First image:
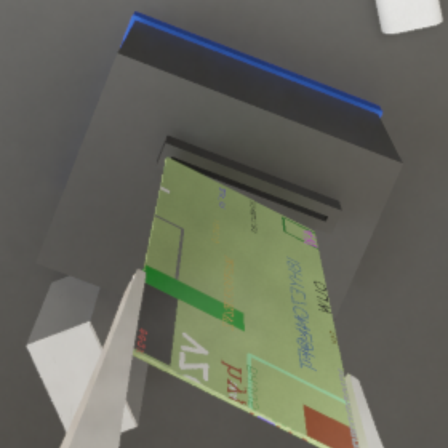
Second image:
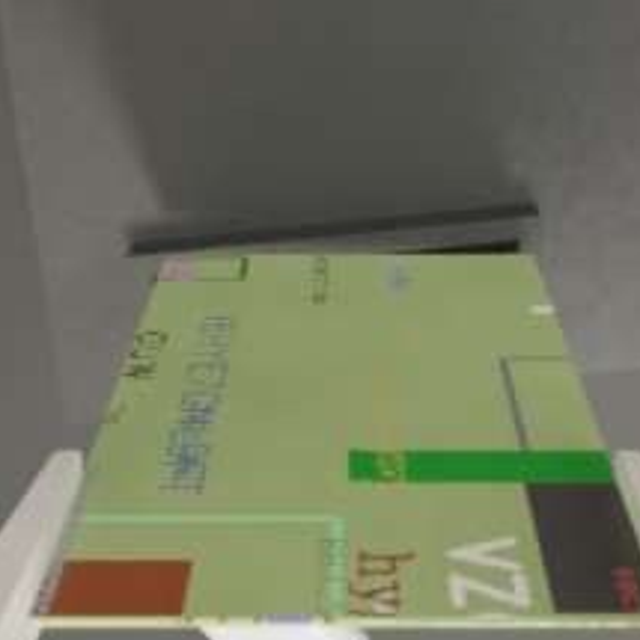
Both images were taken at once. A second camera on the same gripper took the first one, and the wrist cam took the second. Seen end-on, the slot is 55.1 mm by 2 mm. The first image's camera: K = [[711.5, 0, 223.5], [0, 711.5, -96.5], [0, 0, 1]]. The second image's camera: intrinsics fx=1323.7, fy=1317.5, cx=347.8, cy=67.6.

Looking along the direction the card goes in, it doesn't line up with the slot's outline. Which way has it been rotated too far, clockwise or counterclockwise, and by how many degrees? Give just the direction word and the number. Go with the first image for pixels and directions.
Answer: clockwise 6
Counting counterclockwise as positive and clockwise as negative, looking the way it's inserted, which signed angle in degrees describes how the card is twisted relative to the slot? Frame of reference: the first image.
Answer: -6°
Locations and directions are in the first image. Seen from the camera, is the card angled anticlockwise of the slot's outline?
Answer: No
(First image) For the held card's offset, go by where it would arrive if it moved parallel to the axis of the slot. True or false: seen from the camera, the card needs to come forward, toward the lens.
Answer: True
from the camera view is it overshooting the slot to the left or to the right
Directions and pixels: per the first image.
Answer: to the left
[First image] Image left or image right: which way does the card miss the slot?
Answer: Image left
